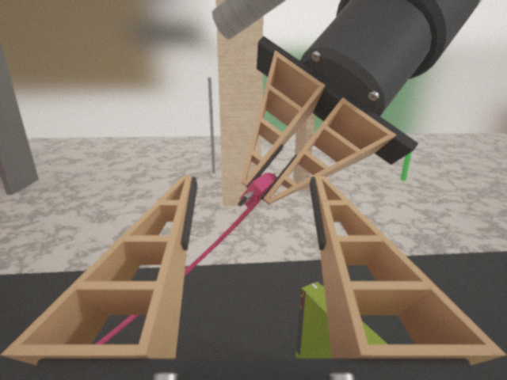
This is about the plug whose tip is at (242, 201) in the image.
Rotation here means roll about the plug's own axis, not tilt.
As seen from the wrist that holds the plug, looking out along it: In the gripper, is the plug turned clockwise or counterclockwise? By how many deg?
Counterclockwise, 6 degrees
